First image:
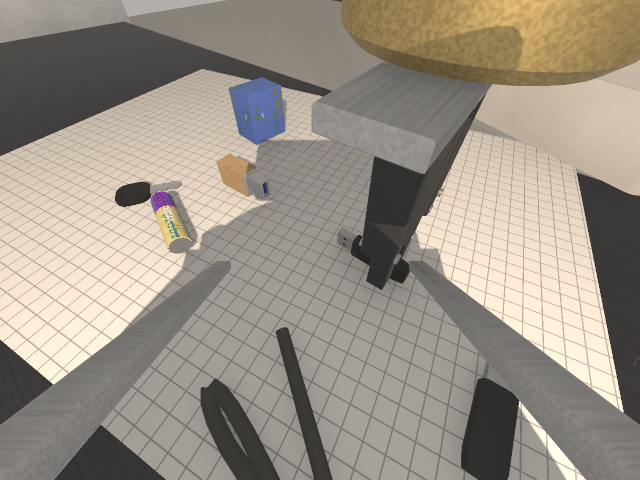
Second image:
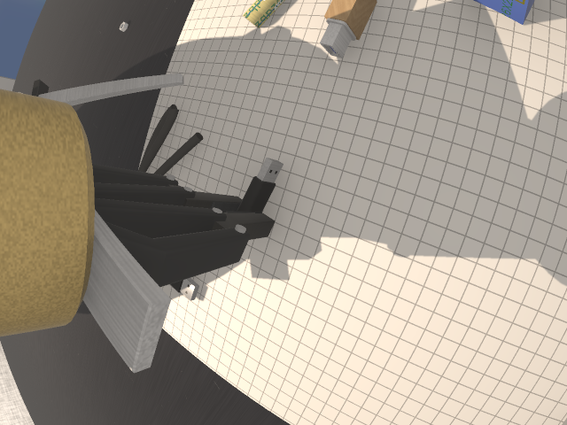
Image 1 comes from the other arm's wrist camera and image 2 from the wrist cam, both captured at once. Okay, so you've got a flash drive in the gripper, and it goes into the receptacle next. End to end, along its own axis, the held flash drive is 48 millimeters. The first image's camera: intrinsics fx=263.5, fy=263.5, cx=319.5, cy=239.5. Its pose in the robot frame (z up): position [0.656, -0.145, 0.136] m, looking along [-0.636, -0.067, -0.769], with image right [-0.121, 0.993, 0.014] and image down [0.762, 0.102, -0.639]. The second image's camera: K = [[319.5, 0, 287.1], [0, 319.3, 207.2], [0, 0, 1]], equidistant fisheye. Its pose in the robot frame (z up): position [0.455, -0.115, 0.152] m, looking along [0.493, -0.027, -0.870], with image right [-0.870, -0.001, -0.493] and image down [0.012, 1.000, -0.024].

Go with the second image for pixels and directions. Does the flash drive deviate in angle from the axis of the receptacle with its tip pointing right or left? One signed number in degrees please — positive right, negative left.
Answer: 3
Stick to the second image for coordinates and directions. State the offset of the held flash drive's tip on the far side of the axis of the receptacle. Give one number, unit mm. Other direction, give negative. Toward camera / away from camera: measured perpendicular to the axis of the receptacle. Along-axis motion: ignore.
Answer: 4
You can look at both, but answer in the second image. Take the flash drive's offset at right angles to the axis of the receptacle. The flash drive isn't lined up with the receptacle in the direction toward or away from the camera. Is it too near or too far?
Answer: Too far
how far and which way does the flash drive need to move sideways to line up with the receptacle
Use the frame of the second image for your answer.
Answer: 2 mm right
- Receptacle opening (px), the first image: (266, 189)
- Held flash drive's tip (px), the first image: (339, 235)
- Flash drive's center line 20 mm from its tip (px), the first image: (365, 251)
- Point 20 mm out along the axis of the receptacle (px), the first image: (287, 200)
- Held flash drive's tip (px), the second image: (275, 160)
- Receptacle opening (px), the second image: (331, 50)
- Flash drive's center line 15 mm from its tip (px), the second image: (262, 185)
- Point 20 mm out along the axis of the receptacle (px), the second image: (315, 83)
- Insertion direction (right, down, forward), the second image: [0.42, -0.88, -0.21]
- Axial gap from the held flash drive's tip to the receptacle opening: 66 mm
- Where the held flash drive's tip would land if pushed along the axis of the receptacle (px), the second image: (326, 50)
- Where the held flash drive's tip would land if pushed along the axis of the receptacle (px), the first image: (262, 194)
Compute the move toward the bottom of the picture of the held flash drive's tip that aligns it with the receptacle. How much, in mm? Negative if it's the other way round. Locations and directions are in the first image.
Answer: -5
